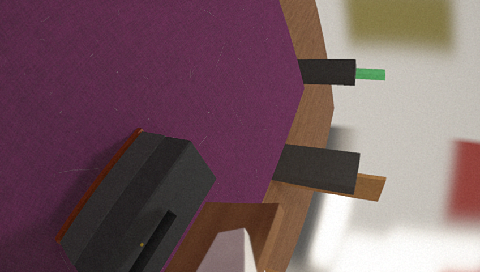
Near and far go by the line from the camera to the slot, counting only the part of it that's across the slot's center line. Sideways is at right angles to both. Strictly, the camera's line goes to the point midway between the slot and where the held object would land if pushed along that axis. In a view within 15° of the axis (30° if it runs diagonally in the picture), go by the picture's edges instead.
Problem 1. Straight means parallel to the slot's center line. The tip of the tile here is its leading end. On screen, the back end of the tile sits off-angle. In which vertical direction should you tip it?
Down
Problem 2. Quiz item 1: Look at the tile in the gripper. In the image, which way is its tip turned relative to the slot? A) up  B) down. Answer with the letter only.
B
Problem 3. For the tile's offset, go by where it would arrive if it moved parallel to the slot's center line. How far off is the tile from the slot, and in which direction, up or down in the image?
13 mm up
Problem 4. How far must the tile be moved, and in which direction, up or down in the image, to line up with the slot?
13 mm down
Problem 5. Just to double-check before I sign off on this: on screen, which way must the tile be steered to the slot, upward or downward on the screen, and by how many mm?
Downward, 13 mm
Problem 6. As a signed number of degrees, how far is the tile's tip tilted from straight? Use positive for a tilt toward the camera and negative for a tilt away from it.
-11°
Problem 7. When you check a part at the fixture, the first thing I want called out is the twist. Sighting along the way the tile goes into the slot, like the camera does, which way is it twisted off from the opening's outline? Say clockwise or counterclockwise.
clockwise
